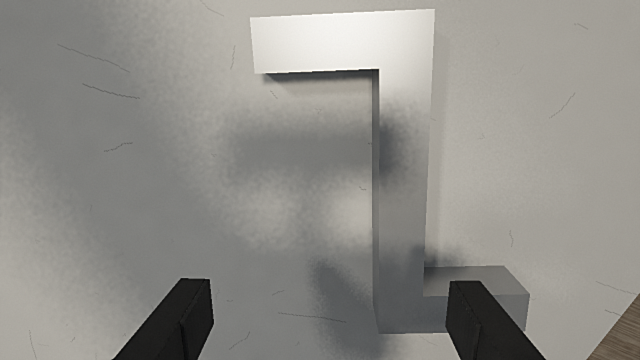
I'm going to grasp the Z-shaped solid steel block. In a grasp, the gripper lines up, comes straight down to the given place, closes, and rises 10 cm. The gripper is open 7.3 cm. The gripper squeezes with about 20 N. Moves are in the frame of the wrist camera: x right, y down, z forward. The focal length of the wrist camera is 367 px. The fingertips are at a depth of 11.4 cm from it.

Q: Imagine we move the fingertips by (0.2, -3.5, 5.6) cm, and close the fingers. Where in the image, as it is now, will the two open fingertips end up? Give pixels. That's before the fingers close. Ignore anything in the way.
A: (252, 185) and (409, 185)

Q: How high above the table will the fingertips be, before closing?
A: 1.4 cm

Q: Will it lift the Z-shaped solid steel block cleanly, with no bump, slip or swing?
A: No

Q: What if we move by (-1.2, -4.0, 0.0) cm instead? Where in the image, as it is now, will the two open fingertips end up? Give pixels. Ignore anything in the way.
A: (173, 174) and (407, 175)

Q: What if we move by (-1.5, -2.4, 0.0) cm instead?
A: (165, 224) and (399, 225)
